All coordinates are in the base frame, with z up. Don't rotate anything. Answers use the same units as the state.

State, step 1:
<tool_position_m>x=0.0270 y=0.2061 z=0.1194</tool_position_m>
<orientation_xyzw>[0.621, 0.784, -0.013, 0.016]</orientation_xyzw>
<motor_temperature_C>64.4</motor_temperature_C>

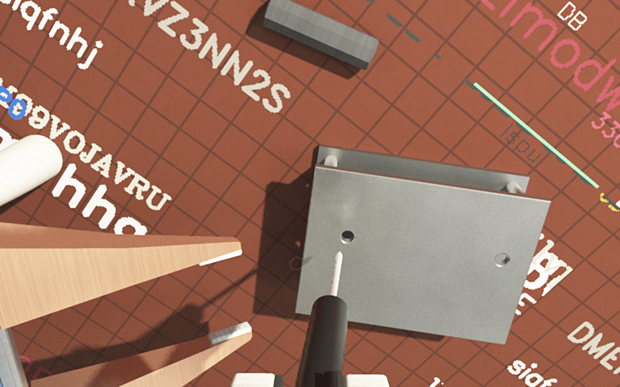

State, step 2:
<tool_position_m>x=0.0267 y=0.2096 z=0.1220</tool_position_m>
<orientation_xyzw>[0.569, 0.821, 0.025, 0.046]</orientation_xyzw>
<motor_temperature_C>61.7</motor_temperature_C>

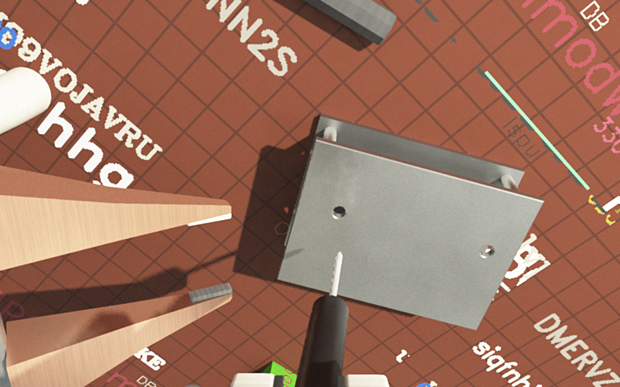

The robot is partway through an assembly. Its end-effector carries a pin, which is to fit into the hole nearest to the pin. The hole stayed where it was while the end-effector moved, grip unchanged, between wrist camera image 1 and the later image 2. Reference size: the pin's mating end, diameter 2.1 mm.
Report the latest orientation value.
[0.569, 0.821, 0.025, 0.046]

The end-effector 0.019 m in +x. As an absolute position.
x=0.0457 y=0.2096 z=0.1220
